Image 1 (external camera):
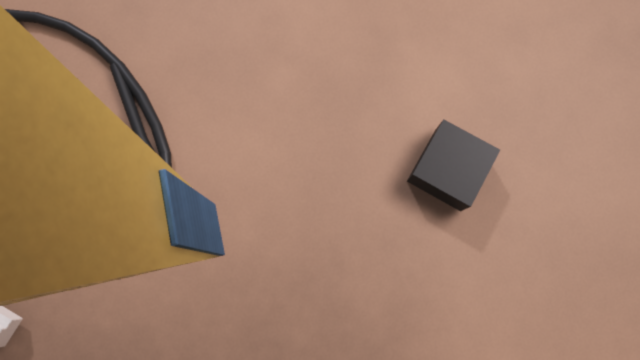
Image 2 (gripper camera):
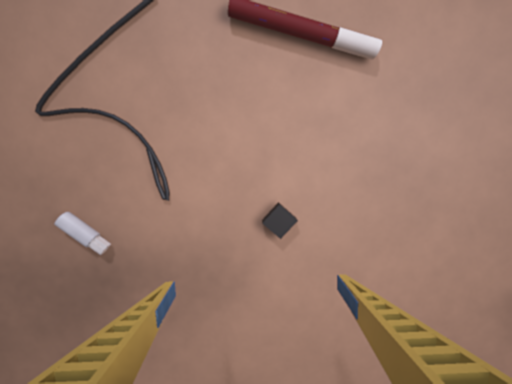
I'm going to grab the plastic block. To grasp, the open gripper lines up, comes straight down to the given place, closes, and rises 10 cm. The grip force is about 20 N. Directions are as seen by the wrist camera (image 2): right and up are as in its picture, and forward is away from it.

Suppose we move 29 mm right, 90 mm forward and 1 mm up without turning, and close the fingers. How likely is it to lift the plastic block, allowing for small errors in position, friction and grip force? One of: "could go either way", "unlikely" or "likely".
unlikely
